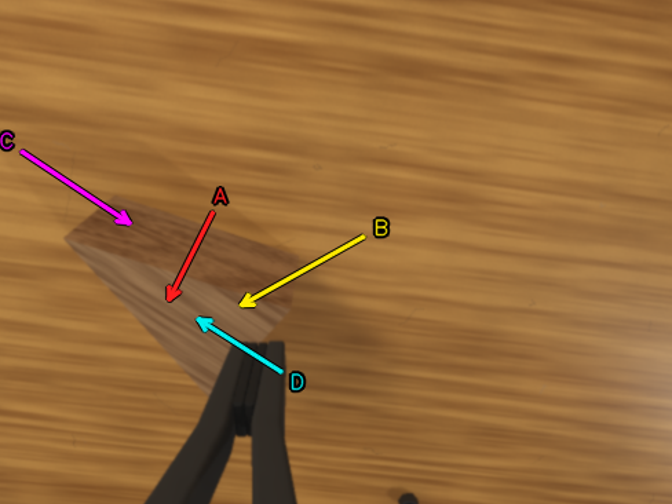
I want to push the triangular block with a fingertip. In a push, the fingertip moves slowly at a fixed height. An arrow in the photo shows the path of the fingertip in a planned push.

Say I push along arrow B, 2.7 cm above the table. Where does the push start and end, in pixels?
From (363, 236) to (241, 305)

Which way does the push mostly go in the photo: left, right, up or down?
left

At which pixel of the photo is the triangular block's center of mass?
(205, 288)

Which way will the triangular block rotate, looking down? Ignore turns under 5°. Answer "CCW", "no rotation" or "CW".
CW
